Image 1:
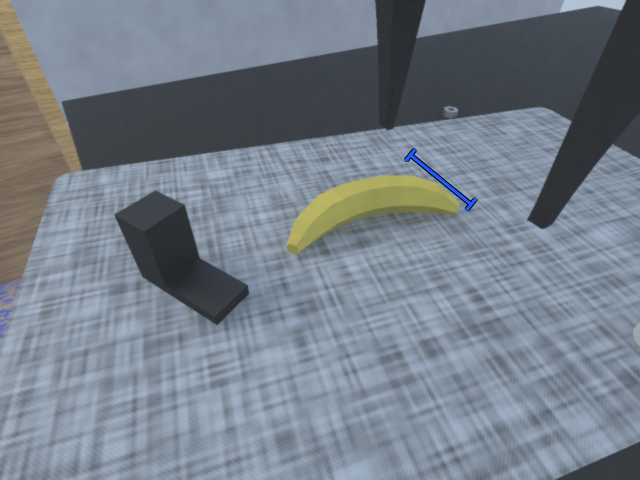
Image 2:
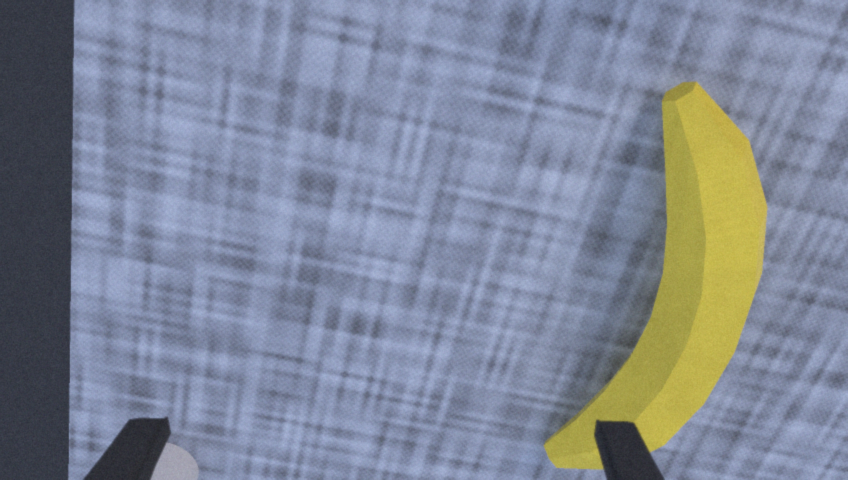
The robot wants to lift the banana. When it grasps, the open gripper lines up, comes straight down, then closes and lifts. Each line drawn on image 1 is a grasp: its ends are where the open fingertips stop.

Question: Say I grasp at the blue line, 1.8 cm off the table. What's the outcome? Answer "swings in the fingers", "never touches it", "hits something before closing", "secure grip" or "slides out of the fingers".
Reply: never touches it
